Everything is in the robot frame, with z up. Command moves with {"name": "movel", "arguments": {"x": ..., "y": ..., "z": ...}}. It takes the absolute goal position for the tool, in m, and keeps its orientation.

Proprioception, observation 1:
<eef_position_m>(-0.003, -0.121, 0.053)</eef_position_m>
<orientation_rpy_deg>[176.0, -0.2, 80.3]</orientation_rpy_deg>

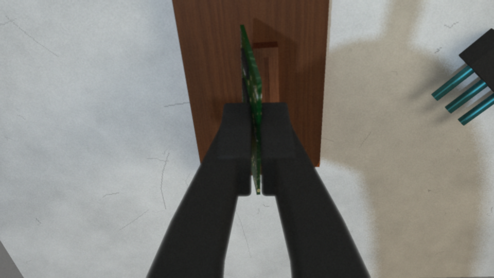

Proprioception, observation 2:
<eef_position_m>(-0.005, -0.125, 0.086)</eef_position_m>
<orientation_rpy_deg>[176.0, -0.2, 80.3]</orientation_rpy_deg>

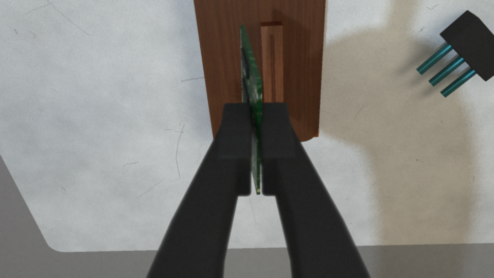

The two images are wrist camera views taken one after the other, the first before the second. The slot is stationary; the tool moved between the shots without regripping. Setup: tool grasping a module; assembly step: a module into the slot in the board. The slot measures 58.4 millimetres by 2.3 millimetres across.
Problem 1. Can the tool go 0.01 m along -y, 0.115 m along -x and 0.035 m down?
{"name": "movel", "arguments": {"x": -0.120, "y": -0.135, "z": 0.051}}

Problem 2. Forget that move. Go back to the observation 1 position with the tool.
{"name": "movel", "arguments": {"x": -0.003, "y": -0.121, "z": 0.053}}

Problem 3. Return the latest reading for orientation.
[176.0, -0.2, 80.3]
